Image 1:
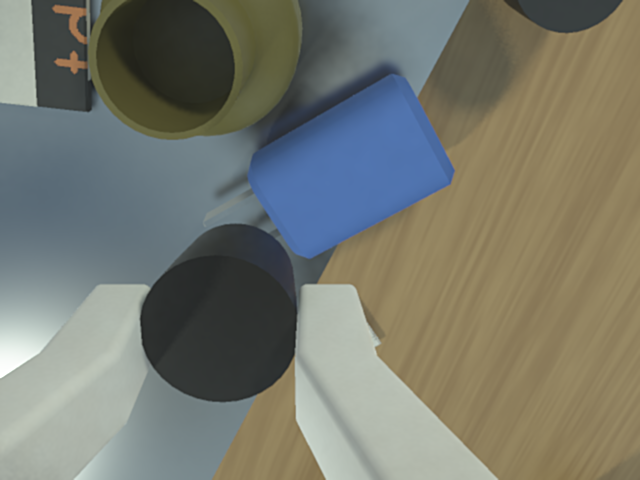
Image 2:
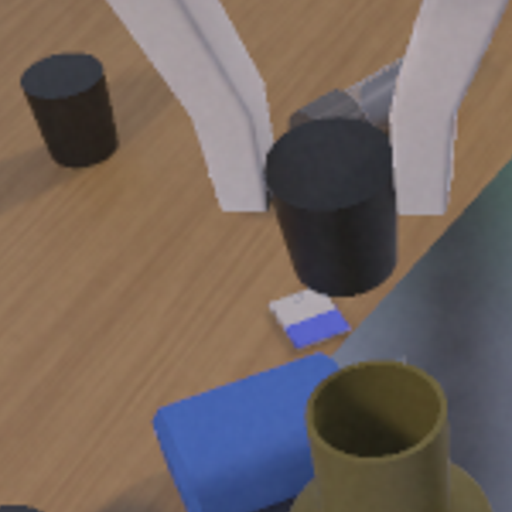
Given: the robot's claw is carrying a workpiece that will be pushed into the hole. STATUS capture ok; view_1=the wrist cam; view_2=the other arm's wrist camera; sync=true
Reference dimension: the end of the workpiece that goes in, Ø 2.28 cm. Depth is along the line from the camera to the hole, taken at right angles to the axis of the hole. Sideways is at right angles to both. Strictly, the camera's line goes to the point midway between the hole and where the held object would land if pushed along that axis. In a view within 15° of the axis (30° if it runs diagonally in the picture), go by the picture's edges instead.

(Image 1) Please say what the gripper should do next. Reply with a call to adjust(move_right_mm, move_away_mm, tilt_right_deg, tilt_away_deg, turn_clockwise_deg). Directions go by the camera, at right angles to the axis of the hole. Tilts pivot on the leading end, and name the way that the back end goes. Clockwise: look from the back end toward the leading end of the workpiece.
adjust(-27.6, -28.5, 3, 7, 0)
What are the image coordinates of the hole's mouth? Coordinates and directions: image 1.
(165, 65)
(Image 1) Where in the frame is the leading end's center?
(237, 277)
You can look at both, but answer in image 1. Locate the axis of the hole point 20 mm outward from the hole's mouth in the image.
(135, 88)
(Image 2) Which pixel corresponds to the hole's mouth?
(375, 409)
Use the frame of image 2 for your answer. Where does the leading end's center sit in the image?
(345, 257)
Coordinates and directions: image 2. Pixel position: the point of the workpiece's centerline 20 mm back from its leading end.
(332, 179)
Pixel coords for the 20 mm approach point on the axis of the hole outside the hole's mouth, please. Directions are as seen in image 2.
(366, 325)
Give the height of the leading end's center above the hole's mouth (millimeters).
3.2 mm
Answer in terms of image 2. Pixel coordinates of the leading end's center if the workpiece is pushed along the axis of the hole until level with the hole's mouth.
(347, 270)
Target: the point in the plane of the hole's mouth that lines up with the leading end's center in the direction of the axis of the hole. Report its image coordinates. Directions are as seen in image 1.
(239, 270)
